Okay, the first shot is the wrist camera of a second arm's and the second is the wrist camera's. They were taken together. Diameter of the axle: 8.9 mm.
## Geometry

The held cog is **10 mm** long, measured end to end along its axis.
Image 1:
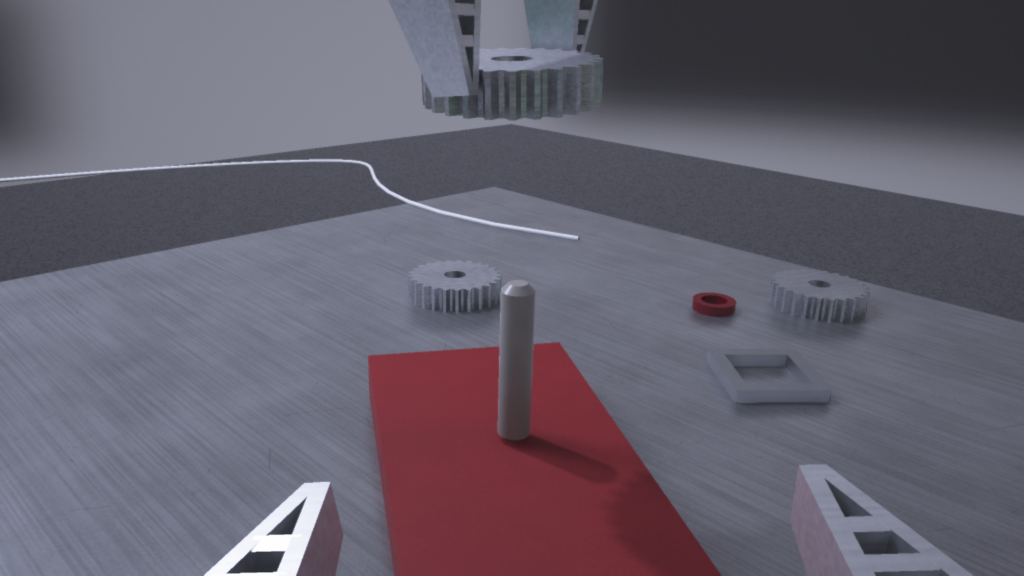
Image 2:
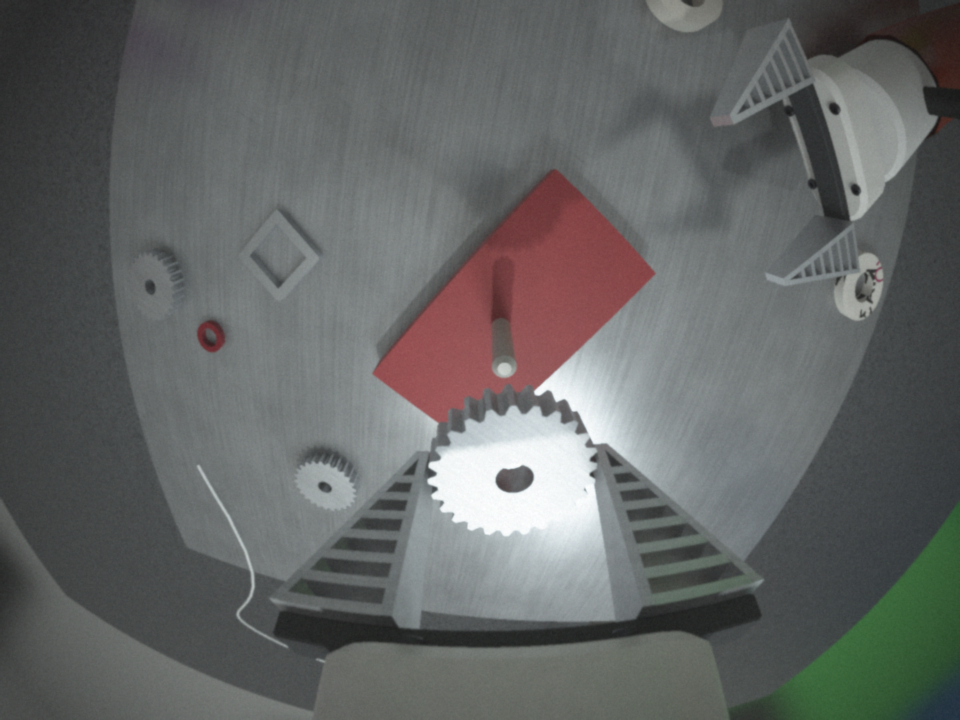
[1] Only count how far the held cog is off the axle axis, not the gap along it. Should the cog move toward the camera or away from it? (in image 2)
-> toward

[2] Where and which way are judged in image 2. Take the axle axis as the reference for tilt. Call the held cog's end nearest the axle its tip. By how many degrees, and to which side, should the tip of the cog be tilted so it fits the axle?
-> 3.6° to the right

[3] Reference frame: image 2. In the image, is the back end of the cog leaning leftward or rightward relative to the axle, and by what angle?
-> Rightward, 3.6°

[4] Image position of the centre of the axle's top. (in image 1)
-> [518, 283]

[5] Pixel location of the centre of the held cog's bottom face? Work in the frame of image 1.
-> [512, 102]

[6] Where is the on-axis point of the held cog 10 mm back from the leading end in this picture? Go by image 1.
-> [511, 59]

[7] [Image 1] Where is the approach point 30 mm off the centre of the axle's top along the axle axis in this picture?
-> [522, 166]

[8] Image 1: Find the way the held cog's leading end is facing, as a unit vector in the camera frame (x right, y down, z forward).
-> [0.01, 0.92, 0.39]

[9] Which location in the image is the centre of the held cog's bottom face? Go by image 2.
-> [510, 454]

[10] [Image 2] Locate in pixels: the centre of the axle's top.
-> [504, 369]

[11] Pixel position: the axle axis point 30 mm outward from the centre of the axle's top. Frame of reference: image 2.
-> [508, 413]

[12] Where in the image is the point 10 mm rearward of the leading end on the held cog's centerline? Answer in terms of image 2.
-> [514, 478]

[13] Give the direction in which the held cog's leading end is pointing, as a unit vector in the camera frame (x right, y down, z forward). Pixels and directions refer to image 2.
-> [-0.06, -0.41, 0.91]

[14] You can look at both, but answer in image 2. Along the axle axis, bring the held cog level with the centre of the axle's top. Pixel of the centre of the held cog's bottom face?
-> [504, 377]

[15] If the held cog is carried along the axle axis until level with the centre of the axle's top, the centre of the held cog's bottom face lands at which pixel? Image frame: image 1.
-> [507, 280]

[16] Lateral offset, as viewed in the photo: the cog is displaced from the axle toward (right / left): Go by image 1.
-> Left

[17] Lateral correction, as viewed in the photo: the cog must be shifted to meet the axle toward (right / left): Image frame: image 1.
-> Right

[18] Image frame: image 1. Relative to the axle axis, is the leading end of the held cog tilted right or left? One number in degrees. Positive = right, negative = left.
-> 2.0

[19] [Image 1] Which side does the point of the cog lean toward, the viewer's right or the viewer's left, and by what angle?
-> The viewer's right, 2.0°

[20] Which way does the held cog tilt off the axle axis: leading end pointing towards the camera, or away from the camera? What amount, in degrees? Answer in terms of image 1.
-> Away, 3.0°

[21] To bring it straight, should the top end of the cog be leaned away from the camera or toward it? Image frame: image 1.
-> Lean it 3.0 degrees away from the camera.
